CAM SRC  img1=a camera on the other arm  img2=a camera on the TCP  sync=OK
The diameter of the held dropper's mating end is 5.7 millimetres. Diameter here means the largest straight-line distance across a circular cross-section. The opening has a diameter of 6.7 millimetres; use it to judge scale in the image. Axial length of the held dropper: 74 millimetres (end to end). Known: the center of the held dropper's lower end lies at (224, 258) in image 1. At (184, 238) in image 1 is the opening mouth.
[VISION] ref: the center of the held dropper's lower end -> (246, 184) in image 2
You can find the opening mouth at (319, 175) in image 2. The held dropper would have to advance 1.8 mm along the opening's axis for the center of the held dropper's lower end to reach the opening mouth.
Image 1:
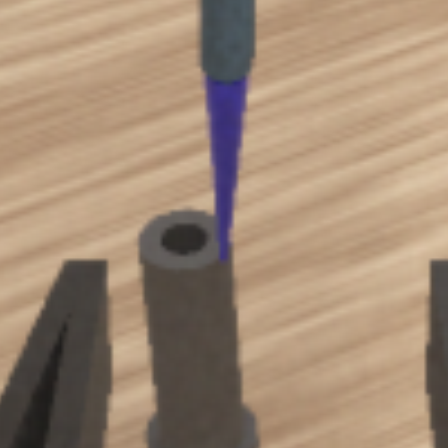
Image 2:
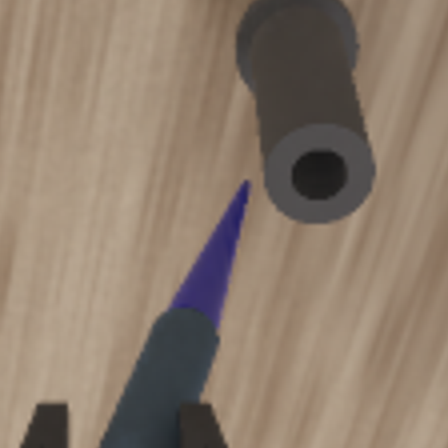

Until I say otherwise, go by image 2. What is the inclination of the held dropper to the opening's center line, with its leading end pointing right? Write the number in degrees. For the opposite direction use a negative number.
10

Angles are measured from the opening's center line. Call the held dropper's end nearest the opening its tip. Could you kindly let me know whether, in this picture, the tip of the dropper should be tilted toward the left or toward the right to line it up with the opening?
The tip should be tilted toward the left.

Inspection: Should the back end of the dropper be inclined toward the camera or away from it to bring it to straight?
The back end should be inclined 6° away from the camera.

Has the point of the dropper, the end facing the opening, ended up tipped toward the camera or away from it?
Away from it

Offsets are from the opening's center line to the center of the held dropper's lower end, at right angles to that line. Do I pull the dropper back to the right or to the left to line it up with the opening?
right

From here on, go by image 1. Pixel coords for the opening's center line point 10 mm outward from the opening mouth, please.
(179, 182)

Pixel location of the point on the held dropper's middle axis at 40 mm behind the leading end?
(226, 51)

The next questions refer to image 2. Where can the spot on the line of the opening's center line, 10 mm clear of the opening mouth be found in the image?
(326, 215)

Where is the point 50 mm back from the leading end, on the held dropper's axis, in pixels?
(159, 402)

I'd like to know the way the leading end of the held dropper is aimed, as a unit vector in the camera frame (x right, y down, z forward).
[0.22, -0.51, 0.83]

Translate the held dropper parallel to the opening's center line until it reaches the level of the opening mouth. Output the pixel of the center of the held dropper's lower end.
(245, 177)

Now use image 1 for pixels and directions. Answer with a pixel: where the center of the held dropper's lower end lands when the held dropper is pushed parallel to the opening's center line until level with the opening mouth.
(224, 268)

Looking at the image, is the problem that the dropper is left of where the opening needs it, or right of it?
It's right of it.

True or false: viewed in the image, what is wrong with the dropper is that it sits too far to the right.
True
